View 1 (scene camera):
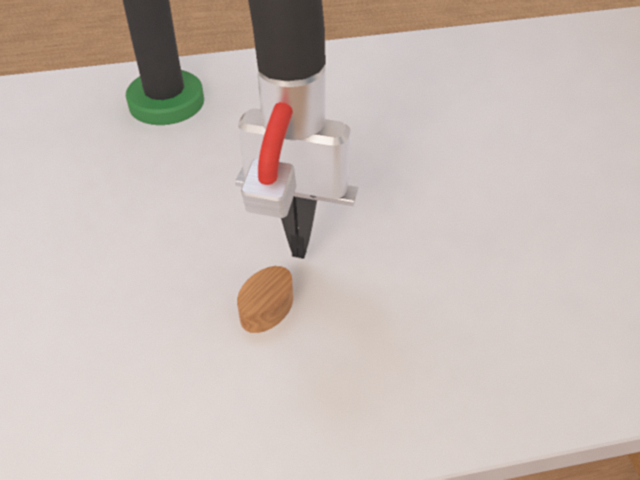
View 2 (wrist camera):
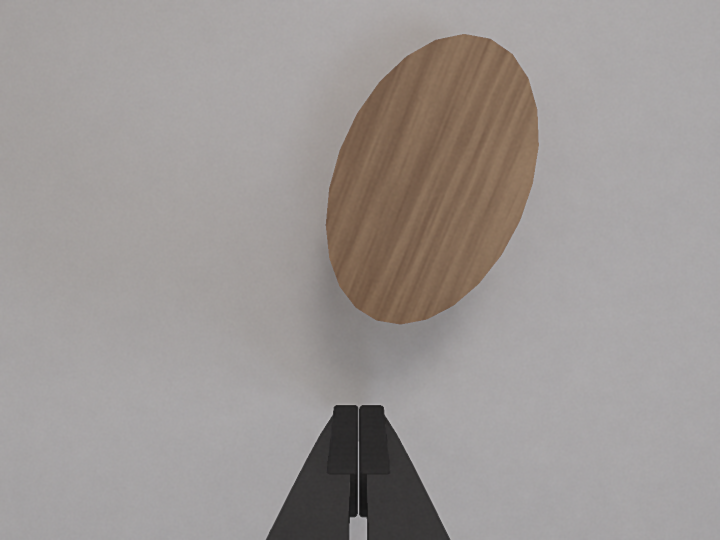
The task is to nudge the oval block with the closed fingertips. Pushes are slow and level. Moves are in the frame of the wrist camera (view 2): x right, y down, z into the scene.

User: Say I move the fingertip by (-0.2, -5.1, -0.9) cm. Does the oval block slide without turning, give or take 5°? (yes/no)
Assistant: no

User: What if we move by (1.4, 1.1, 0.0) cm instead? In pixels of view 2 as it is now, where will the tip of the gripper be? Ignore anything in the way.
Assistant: (419, 469)

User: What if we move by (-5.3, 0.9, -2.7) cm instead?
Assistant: (81, 509)
